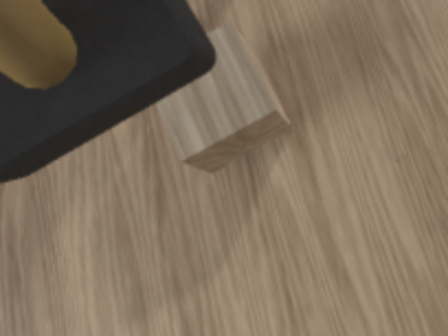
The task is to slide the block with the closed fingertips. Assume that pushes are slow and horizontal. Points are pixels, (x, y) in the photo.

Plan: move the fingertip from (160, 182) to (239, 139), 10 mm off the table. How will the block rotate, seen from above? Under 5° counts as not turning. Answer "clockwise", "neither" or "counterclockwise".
counterclockwise

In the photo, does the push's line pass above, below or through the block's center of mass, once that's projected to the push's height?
Below it
